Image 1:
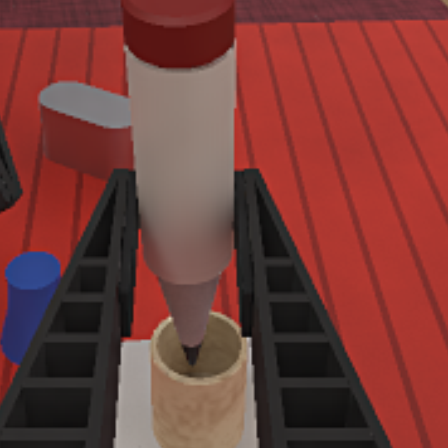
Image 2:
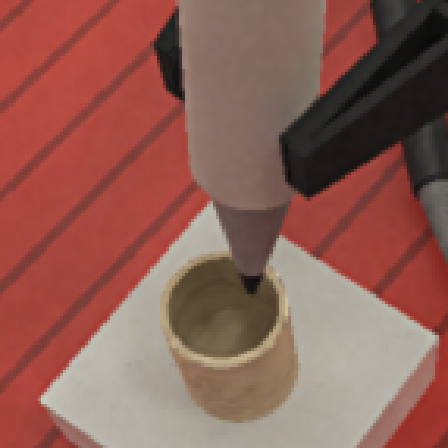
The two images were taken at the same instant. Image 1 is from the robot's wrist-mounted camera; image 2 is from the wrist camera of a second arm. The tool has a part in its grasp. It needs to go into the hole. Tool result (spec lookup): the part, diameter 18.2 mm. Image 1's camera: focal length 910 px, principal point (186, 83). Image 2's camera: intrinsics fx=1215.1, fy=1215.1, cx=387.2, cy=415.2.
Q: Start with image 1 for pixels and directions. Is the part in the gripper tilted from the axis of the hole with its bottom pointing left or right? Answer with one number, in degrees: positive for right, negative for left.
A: +1
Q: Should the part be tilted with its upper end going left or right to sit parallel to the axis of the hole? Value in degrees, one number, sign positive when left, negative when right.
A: -1
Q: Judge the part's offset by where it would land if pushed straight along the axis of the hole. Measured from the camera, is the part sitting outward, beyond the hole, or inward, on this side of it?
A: Inward
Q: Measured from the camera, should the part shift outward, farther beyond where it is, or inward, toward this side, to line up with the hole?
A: Outward
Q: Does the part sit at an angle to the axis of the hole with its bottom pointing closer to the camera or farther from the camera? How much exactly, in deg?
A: Farther, 7 deg
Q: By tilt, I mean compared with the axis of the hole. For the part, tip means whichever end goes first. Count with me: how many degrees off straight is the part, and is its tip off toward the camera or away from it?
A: 7 degrees, away from the camera.
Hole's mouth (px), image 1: (198, 344)
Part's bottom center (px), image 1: (192, 362)
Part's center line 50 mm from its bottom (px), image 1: (186, 208)
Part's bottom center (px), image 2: (251, 290)
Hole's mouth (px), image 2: (223, 307)
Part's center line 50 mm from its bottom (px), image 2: (251, 108)
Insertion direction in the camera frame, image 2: [0.00, 0.35, 0.94]
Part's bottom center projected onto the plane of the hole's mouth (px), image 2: (251, 291)
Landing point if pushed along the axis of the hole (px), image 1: (192, 363)
